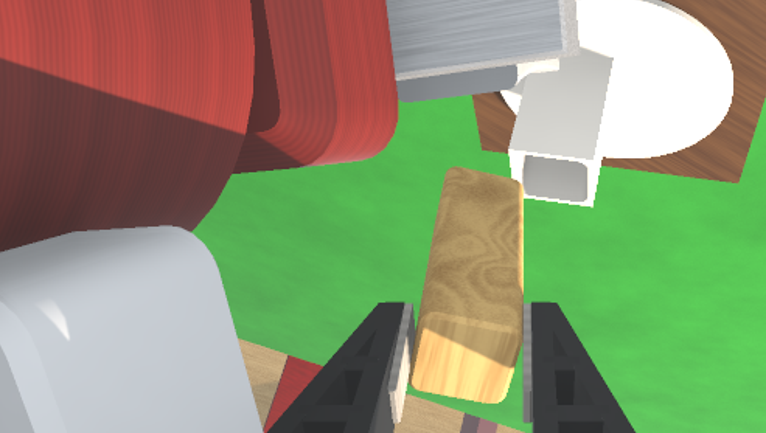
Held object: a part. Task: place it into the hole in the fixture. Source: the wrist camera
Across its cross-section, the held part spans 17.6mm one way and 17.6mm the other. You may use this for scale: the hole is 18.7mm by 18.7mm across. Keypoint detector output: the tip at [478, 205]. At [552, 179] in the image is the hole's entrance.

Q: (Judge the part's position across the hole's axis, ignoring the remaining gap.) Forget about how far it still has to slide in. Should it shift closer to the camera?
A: No

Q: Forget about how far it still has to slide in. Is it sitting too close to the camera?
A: Yes

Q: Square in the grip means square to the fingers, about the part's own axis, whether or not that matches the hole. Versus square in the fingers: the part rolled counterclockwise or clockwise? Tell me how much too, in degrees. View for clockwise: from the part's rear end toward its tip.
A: clockwise, 14°

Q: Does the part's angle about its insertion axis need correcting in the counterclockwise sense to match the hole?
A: Yes.

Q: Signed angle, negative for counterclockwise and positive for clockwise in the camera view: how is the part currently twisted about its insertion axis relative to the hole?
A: 15°

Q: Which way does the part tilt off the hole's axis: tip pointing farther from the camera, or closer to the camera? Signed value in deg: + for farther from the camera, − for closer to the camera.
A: 32

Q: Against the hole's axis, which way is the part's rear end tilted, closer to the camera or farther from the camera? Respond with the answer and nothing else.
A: closer

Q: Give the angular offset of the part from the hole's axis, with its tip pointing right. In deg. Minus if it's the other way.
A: -6

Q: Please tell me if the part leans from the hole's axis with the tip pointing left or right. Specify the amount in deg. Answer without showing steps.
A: left, 6°
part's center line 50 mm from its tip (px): [466, 340]
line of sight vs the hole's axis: 57°
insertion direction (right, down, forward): [0.20, -0.90, 0.40]
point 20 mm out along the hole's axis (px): [537, 246]
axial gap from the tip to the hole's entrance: 22.6 mm
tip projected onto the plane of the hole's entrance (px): [499, 125]
